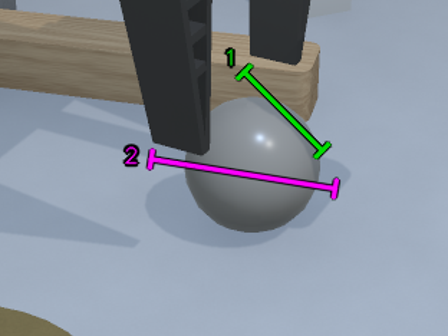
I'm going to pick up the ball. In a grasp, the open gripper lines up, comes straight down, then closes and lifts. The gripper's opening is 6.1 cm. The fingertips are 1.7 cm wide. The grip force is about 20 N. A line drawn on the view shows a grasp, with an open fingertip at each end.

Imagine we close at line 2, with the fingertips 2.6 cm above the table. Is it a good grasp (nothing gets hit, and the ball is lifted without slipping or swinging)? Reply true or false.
true
